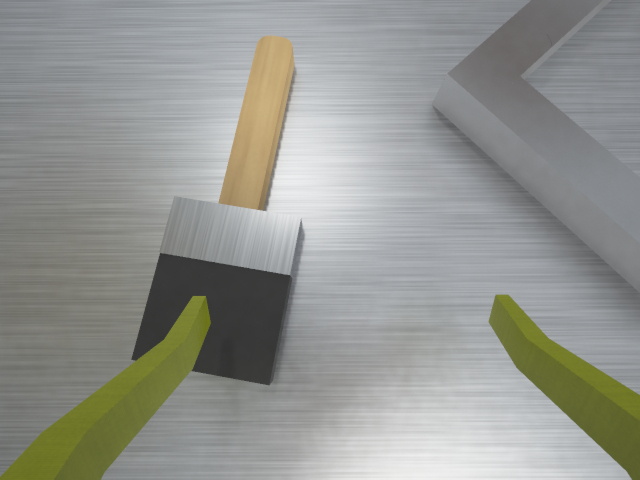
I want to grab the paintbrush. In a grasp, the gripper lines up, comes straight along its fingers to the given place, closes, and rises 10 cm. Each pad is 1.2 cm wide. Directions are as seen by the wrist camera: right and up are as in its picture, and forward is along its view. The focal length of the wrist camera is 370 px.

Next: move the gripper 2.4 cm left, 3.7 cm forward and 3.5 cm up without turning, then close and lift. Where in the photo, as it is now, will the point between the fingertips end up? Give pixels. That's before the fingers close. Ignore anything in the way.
(288, 214)

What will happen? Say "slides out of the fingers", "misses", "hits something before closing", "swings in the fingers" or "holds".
hits something before closing

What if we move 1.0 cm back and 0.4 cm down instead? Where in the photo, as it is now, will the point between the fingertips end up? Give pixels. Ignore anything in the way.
(352, 328)
